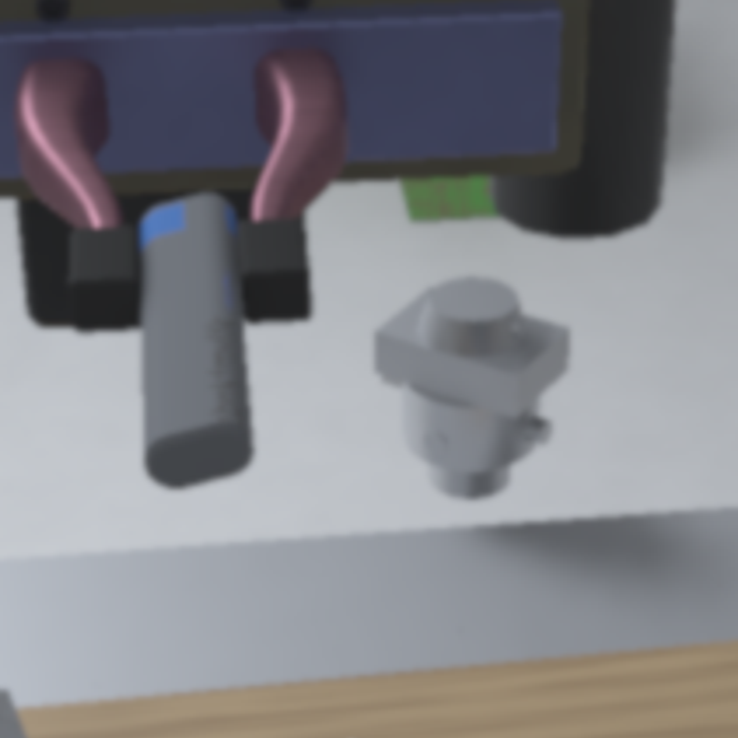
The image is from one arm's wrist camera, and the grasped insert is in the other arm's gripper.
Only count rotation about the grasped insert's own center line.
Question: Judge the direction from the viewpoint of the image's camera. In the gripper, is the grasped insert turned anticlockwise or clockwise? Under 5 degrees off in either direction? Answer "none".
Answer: anticlockwise
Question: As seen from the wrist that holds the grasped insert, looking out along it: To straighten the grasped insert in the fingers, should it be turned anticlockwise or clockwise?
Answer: anticlockwise
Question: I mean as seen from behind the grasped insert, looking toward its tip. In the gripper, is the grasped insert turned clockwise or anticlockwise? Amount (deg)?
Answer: clockwise, 13 degrees
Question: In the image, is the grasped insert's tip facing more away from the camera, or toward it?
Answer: toward
